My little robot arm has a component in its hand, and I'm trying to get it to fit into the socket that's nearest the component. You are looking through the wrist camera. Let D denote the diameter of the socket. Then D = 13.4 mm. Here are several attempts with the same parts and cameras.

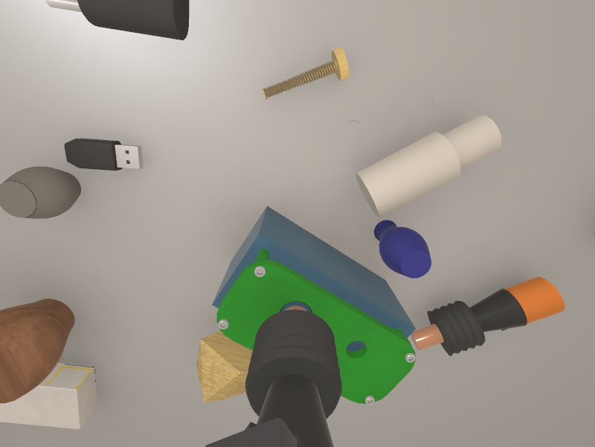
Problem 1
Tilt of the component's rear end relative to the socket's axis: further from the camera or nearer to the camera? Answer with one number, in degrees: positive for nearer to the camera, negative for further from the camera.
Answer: 2

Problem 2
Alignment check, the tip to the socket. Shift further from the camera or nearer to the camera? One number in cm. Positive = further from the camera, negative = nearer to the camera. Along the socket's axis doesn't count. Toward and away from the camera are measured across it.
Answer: 0.04

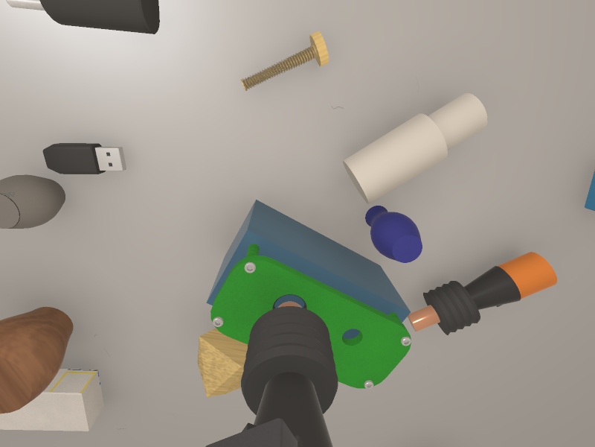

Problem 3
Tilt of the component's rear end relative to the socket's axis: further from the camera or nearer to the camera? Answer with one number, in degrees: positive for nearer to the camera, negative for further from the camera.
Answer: 2

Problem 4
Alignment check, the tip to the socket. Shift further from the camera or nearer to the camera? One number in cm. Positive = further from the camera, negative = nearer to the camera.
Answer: 0.00

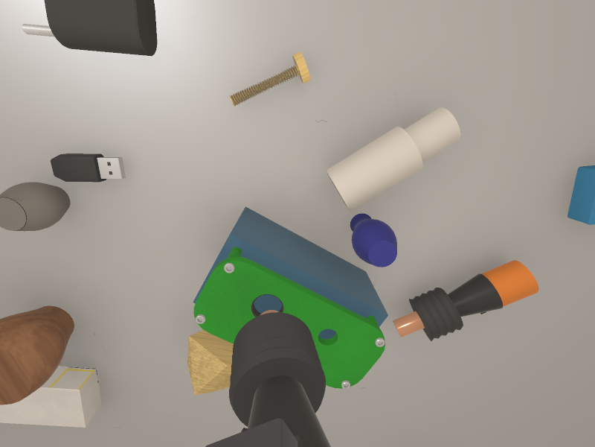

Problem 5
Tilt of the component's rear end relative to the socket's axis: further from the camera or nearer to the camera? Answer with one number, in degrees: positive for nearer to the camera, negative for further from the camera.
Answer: 5

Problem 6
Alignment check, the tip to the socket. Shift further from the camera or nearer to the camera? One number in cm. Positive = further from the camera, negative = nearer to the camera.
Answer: 0.09

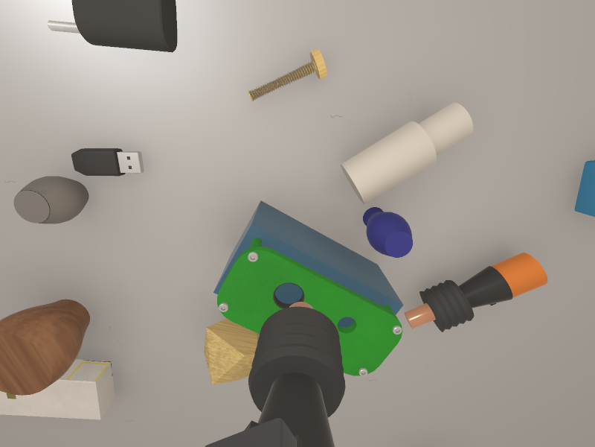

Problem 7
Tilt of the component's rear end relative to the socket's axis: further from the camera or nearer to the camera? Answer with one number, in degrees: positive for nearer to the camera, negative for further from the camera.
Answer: 0

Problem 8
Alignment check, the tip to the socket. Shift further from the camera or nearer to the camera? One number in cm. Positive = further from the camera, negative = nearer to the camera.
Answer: 0.12

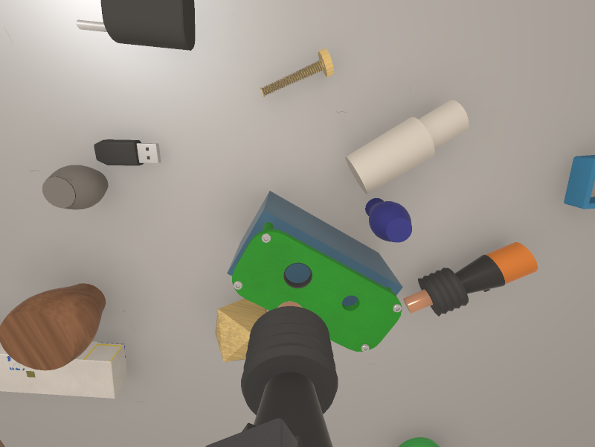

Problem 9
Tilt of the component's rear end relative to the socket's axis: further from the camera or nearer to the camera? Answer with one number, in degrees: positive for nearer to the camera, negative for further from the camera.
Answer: 0

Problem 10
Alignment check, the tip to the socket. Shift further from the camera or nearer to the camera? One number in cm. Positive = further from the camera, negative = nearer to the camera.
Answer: -0.18

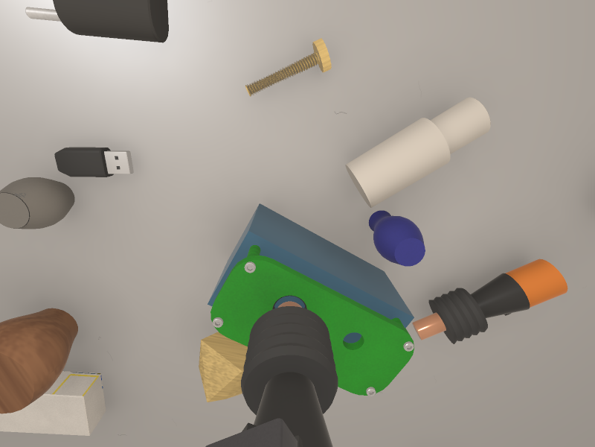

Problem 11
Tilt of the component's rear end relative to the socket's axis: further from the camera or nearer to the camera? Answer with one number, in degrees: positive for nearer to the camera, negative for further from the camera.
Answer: 0

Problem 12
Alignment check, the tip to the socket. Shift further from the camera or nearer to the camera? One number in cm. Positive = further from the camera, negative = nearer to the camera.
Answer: 0.00

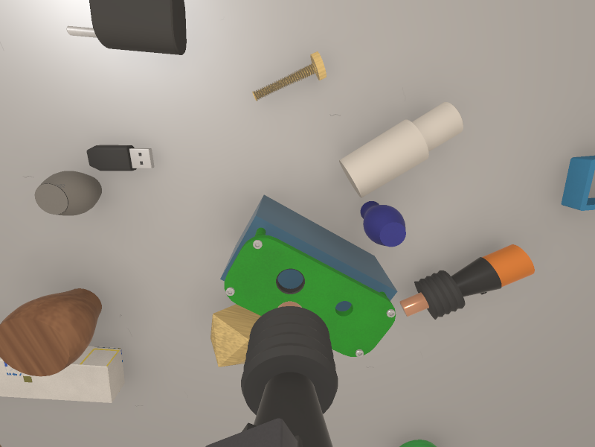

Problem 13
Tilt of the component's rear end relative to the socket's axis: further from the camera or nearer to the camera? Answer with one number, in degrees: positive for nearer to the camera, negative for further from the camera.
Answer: 0

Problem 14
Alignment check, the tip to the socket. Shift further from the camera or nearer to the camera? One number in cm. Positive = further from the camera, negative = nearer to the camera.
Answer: 0.05

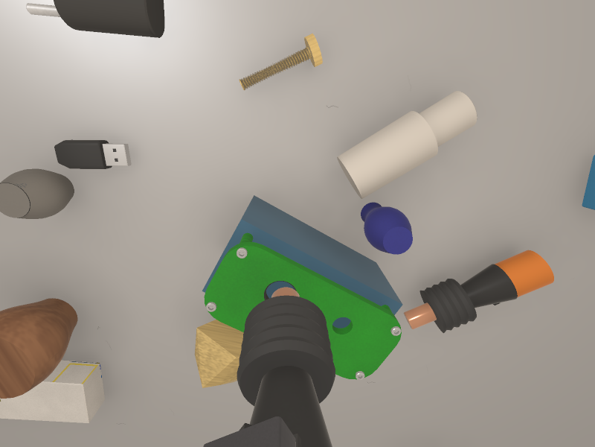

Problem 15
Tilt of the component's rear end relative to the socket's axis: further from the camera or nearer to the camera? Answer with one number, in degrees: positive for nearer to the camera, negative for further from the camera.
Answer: -6

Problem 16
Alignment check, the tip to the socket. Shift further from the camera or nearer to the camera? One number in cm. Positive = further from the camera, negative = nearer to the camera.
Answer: 0.38
